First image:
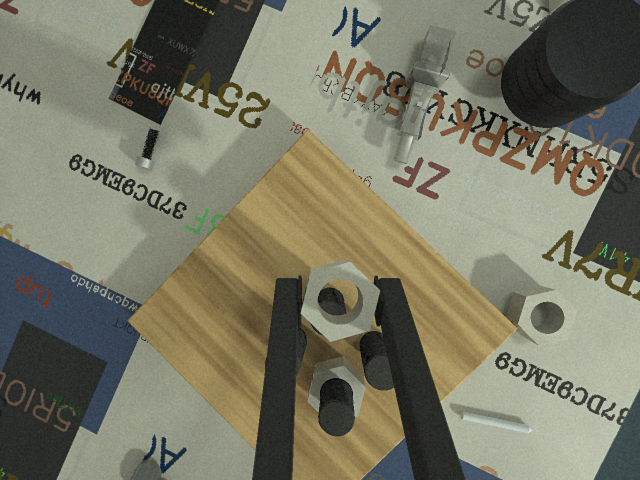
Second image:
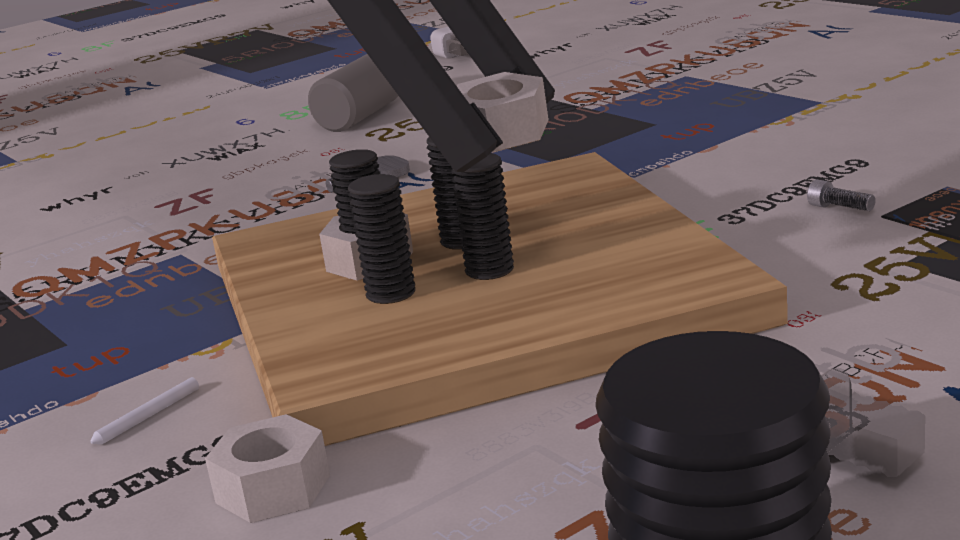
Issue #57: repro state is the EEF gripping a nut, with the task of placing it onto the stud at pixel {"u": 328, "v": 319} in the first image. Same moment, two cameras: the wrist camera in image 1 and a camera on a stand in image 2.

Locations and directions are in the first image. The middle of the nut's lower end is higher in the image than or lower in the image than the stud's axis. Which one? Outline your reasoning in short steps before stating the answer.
Leading end at (337, 295), stud at (328, 319)
Gap along the axis ≈ 10.5 mm
Pushed straight on, it lands at (337, 290)
Its miss has a component of 28.7 px toward the top of the picture
Scale that way ≈ 2.35 px/mm
Offset = 28.7 / 2.35 = 12.2 mm
Answer: higher
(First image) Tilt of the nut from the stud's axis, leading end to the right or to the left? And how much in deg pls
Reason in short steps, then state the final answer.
Leading end at (337, 295)
10 mm back along its center line: (339, 299)
If it were straight, that would be at (337, 299)
The difference has a component of 2.0 px to the right
At about 2.73 px/mm, that's 2.0 / 2.73 = 0.7 mm
Its tail end leans asin(0.7 / 10) = 4° that way, so its leading end points to the left
Answer: left, 4°
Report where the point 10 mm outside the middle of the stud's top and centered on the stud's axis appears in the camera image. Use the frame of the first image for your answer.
(327, 325)
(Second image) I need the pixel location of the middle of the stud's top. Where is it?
(475, 160)
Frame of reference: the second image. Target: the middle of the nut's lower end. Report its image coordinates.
(501, 133)
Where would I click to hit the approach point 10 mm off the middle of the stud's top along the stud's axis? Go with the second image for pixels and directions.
(471, 129)
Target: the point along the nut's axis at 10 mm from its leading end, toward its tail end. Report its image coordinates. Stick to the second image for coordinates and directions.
(496, 101)
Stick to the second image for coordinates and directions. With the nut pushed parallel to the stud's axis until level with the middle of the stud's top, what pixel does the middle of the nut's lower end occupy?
(505, 166)
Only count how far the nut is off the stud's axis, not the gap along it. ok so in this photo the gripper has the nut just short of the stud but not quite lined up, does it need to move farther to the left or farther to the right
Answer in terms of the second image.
farther to the left
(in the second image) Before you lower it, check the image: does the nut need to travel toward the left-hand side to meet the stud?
Yes
